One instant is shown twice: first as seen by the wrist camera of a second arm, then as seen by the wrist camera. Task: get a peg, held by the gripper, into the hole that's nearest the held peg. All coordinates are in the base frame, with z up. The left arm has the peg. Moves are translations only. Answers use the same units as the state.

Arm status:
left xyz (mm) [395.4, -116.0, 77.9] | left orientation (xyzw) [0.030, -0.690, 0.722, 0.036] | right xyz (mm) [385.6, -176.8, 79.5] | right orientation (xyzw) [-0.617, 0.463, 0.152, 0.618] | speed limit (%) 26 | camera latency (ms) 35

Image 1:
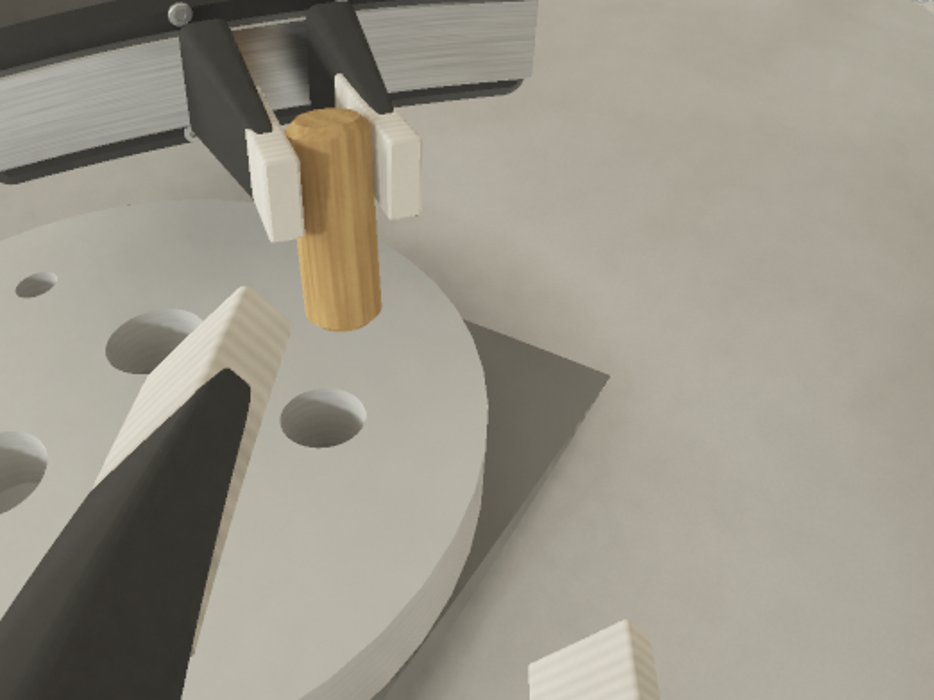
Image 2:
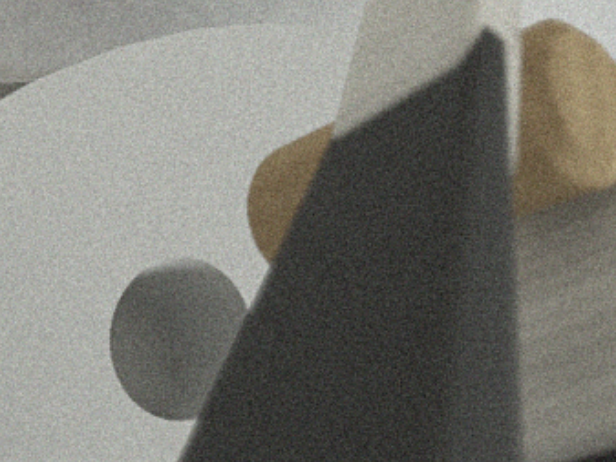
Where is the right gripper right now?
[385.6, -176.8, 79.5]
